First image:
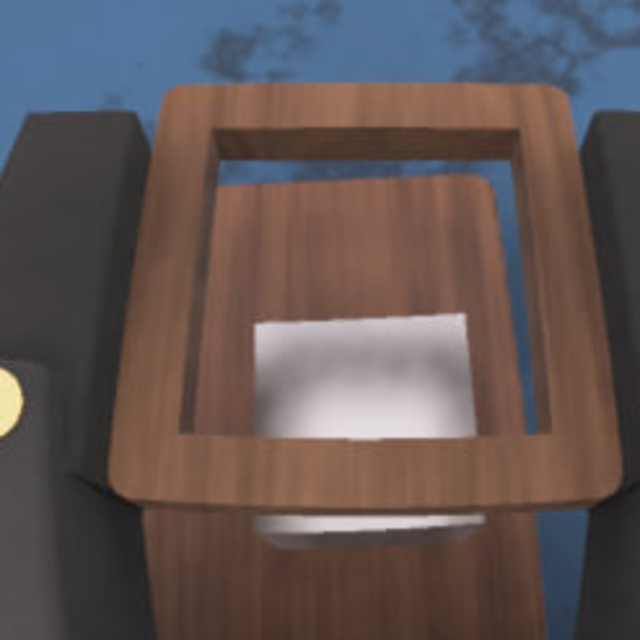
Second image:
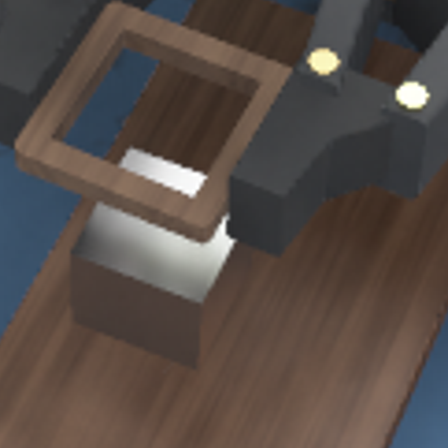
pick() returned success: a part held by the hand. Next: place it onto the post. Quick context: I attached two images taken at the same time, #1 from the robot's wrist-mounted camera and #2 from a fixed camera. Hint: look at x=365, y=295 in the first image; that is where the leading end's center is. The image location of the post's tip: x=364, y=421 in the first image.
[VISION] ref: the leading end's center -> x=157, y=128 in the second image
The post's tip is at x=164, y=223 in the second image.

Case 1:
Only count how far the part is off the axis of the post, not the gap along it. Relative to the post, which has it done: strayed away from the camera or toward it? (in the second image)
toward
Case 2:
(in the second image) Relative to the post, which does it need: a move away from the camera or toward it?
away
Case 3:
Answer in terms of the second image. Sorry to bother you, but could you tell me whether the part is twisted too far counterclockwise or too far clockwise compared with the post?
Clockwise
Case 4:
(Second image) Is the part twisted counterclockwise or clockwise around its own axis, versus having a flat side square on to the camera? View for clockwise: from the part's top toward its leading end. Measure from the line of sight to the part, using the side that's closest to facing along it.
Clockwise
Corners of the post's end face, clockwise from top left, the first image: x=255, y=323, x=464, y=313, x=484, y=522, x=254, y=533
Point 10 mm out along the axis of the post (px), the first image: x=362, y=396
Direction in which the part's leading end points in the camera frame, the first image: [0.00, 0.53, 0.85]
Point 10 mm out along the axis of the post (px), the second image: x=166, y=189
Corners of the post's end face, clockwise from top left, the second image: x=129, y=147, x=258, y=195, x=202, y=303, x=69, y=253
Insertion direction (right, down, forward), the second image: [-0.03, 0.61, 0.79]
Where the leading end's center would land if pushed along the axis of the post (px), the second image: x=154, y=233
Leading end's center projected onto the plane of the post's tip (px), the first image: x=369, y=398
